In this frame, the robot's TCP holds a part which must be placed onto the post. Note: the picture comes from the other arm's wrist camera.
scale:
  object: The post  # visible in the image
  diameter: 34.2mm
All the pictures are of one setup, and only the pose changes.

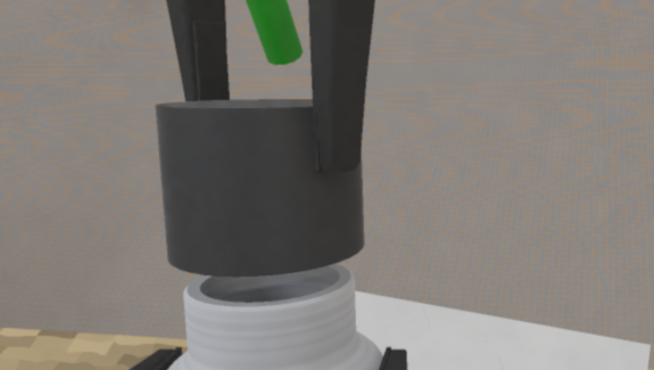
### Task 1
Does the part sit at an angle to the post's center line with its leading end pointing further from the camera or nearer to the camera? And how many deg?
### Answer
0°
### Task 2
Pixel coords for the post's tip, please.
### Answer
(271, 280)

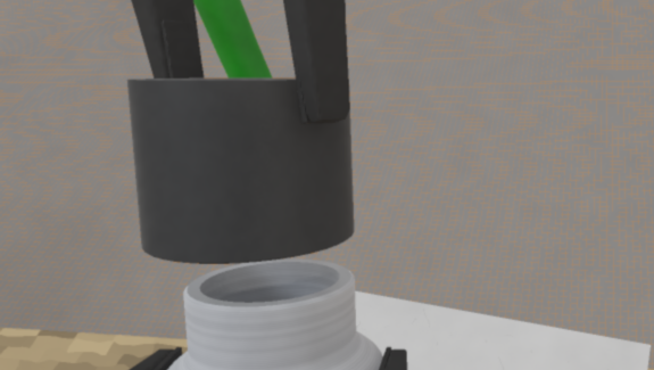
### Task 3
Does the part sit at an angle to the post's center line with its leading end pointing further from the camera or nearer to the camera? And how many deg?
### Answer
0°
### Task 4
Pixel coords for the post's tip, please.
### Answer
(271, 280)
